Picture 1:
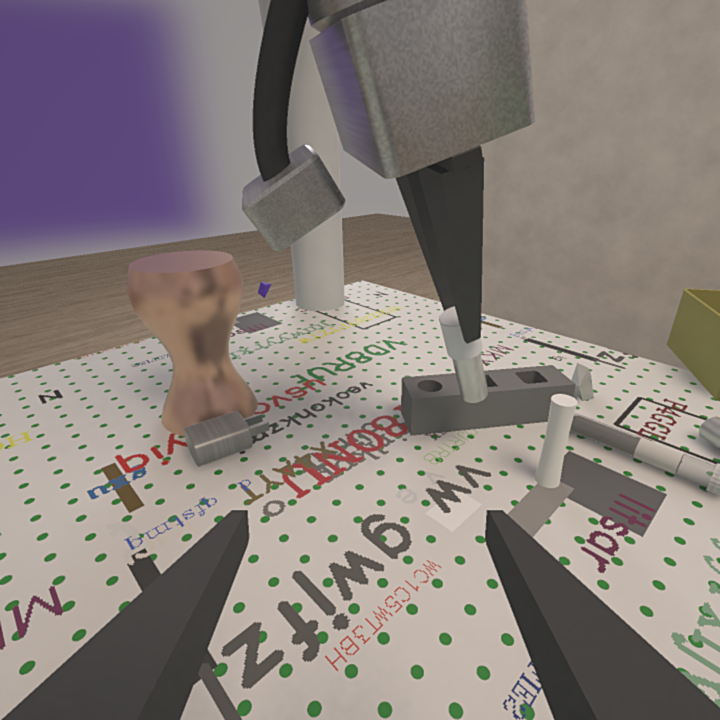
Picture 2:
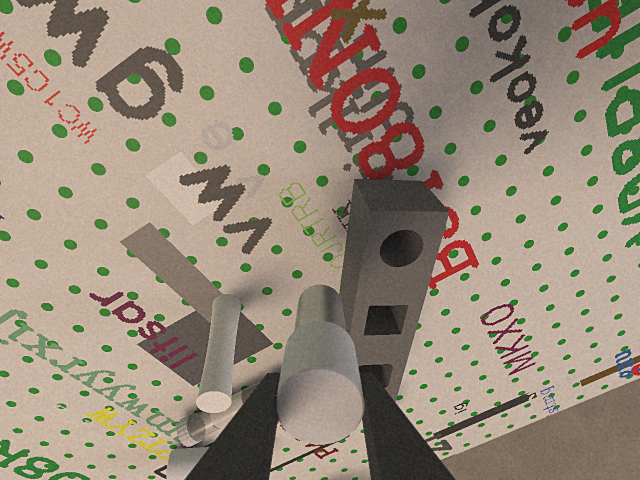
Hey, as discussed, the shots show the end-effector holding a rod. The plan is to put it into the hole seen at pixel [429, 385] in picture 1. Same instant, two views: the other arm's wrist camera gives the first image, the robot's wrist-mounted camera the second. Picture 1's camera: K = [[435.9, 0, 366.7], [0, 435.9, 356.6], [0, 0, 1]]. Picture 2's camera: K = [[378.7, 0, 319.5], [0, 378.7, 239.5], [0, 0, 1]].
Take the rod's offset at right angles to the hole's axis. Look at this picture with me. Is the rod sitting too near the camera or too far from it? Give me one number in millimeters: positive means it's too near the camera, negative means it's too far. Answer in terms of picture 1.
+23 mm
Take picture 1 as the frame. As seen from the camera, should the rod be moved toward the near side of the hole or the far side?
far
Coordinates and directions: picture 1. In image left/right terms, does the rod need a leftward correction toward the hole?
Yes
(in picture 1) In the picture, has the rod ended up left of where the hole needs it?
No
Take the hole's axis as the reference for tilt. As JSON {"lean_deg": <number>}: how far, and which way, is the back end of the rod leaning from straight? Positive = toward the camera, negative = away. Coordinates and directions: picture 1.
{"lean_deg": 14}
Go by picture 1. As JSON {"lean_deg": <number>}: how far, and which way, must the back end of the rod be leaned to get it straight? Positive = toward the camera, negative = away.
{"lean_deg": -14}
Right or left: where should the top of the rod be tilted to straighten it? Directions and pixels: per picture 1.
right
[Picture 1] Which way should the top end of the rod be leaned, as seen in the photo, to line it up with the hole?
Right
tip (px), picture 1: [474, 394]
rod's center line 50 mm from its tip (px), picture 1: [460, 331]
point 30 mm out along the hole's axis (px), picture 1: [432, 347]
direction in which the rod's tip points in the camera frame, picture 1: [0.30, 0.77, 0.57]
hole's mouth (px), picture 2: [401, 248]
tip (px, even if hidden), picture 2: [320, 304]
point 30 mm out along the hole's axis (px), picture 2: [428, 298]
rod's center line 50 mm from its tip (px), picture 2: [320, 378]
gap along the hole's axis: 10 mm
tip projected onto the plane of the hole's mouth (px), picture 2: [317, 288]
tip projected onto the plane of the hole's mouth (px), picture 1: [473, 407]
